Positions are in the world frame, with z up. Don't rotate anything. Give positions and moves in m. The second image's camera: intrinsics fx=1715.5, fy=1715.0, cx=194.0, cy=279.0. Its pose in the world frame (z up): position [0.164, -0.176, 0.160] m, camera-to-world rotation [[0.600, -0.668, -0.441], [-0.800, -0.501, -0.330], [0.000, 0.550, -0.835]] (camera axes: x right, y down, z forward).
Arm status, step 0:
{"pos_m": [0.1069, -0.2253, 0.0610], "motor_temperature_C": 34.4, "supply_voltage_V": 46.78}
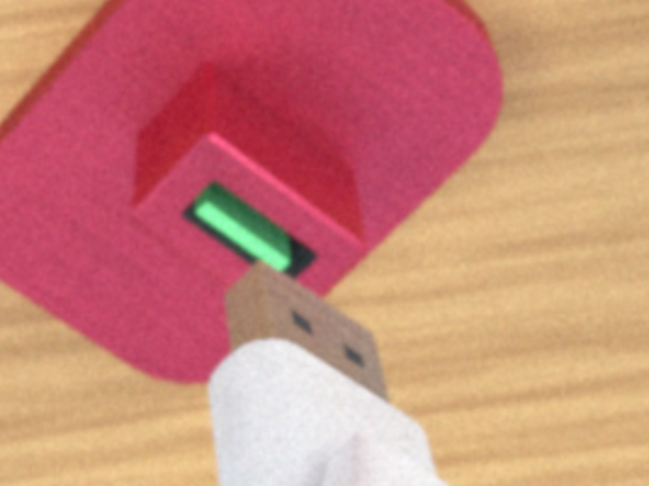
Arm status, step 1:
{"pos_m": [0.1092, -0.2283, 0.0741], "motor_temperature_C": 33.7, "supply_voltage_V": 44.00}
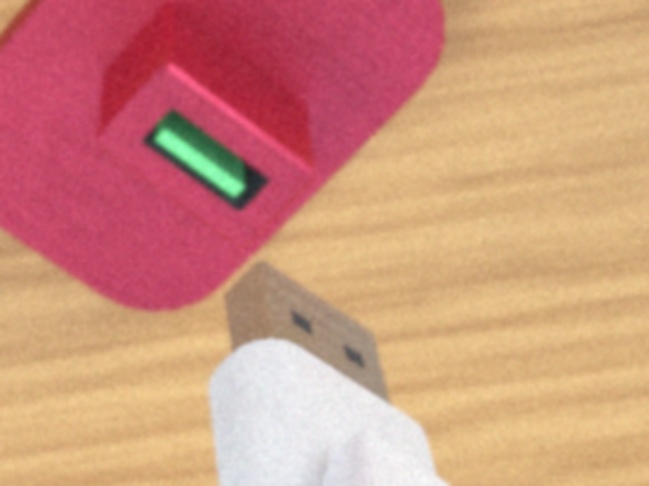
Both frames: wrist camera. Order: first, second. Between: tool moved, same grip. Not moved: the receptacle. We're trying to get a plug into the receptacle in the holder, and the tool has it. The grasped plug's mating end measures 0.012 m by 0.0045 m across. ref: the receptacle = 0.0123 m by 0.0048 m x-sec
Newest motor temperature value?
33.7 C
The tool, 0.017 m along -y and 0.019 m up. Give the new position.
[0.1092, -0.2453, 0.0931]
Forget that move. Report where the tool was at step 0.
[0.1069, -0.2253, 0.0610]
